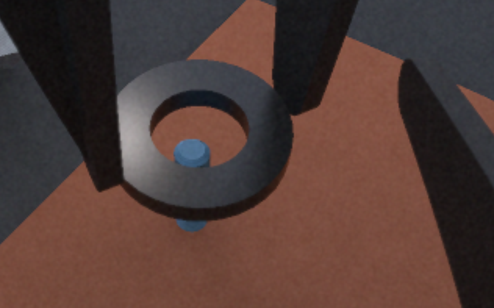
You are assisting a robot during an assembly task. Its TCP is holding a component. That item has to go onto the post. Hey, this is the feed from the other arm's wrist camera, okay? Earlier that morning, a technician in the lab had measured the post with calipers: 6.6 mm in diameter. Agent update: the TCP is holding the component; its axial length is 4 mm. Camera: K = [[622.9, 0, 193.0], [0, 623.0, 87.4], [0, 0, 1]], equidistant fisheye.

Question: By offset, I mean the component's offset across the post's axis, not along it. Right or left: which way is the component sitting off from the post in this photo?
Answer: right

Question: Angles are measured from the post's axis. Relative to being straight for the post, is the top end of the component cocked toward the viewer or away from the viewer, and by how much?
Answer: Toward the viewer, 3°

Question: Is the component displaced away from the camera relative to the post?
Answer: No

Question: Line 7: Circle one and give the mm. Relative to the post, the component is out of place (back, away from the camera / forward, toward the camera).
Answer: Forward, toward the camera, 1.2 mm
